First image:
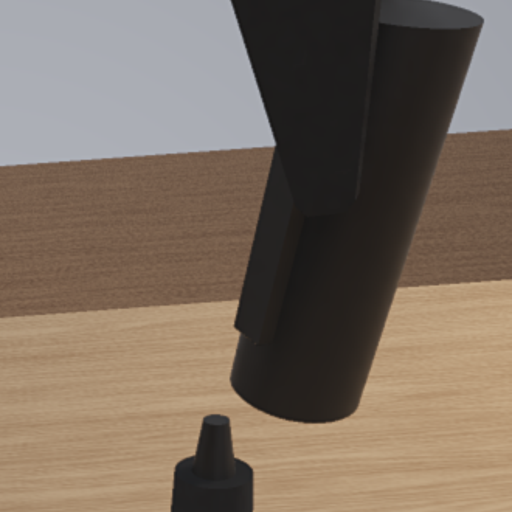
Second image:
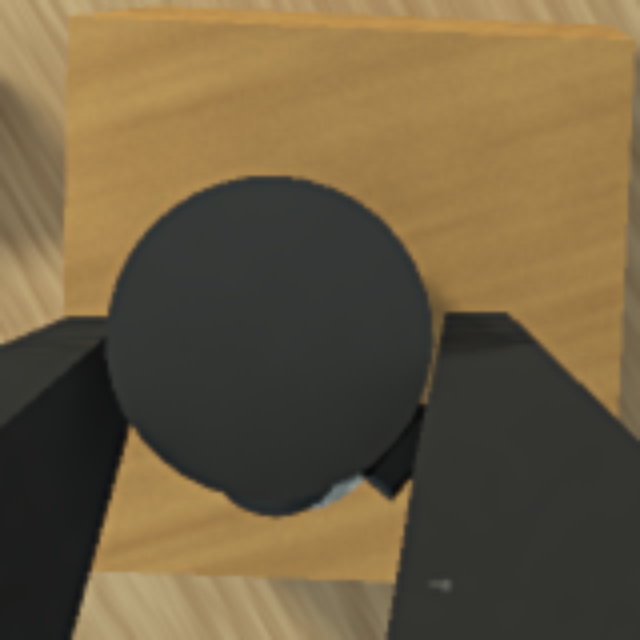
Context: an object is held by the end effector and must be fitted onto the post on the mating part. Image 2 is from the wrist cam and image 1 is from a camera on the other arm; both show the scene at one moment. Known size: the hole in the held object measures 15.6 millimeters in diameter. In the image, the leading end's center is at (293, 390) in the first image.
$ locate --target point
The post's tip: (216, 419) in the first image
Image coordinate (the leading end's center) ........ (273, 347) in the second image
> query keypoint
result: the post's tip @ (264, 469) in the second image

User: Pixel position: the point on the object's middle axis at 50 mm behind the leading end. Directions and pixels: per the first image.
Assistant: (389, 45)
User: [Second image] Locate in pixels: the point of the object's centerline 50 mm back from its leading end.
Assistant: (271, 338)
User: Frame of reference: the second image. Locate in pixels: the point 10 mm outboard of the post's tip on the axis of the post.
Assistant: (251, 495)
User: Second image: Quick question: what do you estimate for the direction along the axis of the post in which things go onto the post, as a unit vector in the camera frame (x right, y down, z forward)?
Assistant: [-0.03, -0.13, 0.99]
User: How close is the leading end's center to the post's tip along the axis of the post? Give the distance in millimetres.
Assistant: 7.3 mm
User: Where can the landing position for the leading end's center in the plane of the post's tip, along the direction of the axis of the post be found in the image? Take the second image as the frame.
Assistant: (282, 334)
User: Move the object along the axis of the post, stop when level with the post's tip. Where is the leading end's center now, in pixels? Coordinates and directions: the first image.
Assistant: (289, 433)
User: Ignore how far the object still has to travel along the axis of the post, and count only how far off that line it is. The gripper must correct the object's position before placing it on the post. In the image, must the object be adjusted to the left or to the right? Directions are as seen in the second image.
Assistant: To the left
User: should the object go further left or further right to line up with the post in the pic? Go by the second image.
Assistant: further left
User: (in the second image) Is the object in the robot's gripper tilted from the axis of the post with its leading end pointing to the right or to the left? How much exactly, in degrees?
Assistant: Left, 6 deg
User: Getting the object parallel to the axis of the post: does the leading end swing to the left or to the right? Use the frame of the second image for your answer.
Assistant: Right
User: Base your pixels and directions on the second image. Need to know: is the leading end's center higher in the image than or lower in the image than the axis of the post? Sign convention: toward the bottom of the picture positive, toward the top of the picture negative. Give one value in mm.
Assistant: -11.6
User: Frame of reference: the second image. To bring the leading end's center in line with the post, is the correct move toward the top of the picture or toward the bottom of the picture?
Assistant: Down
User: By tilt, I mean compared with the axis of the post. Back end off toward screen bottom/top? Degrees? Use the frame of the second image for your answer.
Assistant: Toward screen top, 10°
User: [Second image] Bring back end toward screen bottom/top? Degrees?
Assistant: Toward screen bottom, 10°
